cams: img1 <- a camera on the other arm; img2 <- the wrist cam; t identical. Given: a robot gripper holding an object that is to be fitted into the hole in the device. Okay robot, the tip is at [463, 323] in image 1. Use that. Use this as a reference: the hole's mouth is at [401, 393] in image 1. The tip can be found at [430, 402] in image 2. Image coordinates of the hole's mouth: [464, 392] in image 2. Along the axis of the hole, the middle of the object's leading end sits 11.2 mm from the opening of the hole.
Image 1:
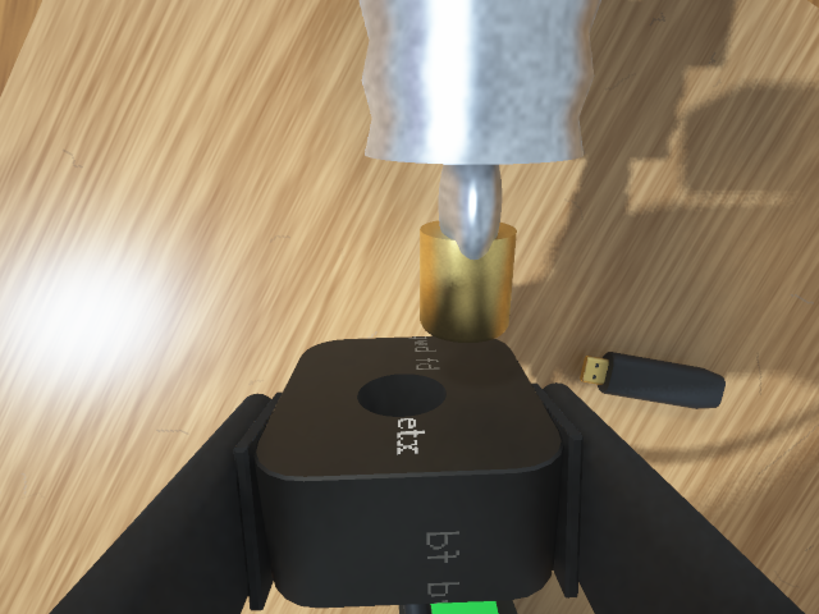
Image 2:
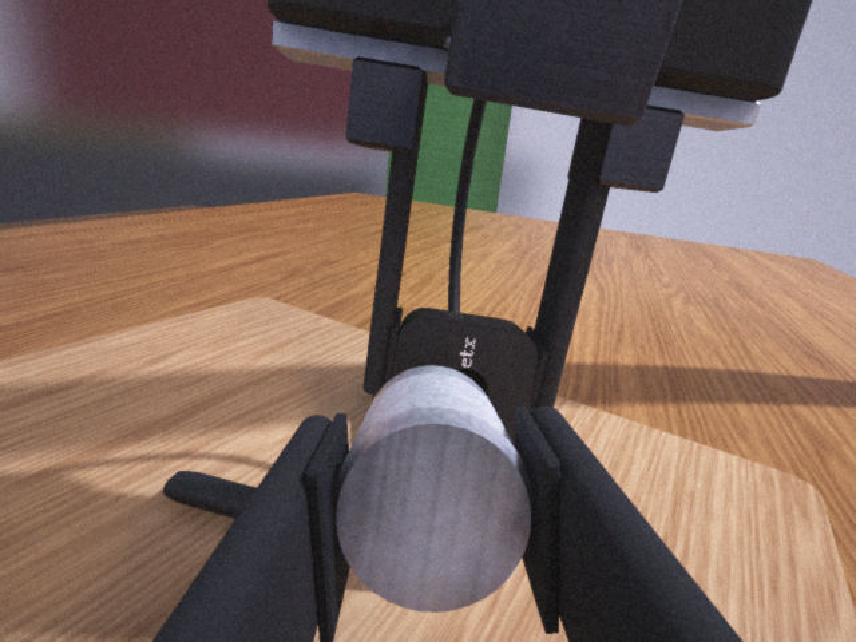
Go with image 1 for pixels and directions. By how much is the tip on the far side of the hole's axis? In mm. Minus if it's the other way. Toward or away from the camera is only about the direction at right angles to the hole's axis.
1
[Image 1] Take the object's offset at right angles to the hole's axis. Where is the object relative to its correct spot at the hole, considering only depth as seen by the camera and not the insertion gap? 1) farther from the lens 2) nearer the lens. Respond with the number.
1
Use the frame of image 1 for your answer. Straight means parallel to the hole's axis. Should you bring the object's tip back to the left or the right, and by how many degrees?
The right, 2°
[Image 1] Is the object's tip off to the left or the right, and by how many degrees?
The left, 2°
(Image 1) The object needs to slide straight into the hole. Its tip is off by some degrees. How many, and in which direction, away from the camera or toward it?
5 degrees, away from the camera.
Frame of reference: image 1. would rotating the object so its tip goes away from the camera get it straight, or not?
no
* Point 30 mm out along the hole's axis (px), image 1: [394, 201]
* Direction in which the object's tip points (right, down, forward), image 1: [0.01, 0.92, 0.39]
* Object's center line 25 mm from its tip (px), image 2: [431, 430]
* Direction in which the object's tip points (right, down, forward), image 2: [0.00, -0.07, 1.00]
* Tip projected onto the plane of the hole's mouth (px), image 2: [429, 389]
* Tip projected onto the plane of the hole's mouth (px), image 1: [463, 389]
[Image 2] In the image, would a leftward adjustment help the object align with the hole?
No
